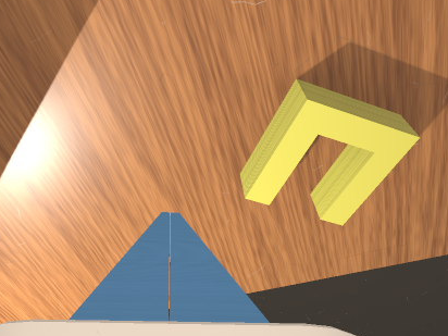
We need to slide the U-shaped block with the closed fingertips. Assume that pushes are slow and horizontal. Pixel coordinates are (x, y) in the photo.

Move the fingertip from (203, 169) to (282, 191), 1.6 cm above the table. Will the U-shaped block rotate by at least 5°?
Yes
